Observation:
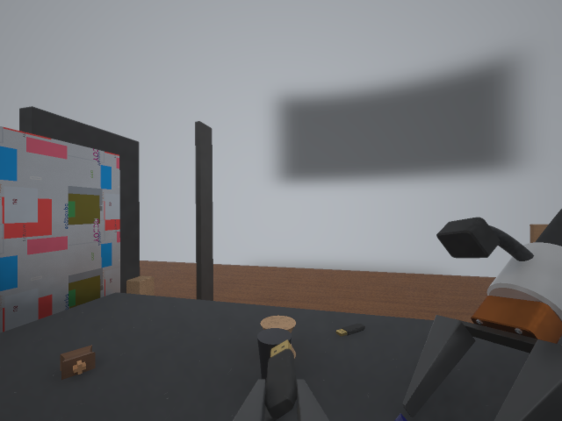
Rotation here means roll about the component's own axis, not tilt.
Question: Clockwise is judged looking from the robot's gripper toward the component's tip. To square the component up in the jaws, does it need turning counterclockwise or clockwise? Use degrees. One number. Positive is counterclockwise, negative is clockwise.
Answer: -30
